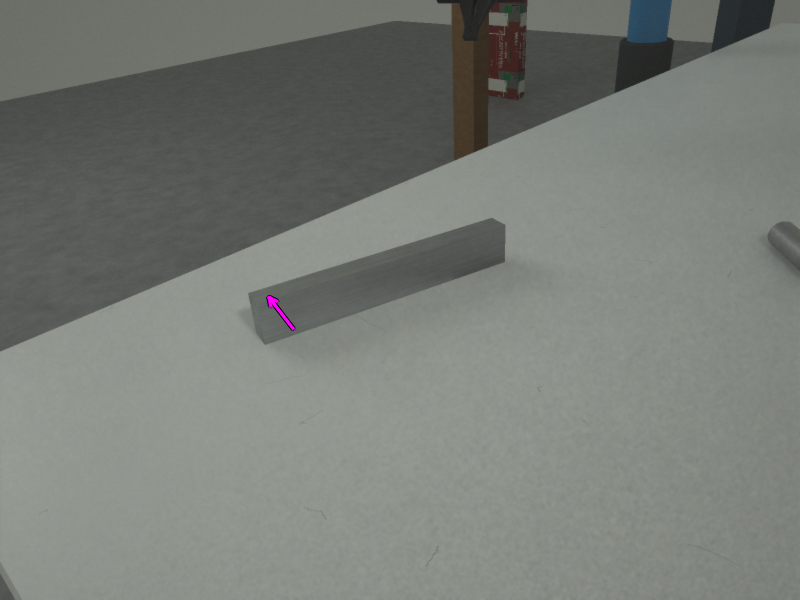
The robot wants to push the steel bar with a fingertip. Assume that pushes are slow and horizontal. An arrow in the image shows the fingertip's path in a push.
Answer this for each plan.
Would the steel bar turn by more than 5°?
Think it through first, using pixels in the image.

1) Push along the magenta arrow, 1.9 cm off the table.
Center of mass: [387, 276]
Path: [293, 328] to [268, 297]
Looking along the push, its line passes 8.2 cm left of the center of mass.
Pushing on the left turns it clockwise.
Answer: Yes.
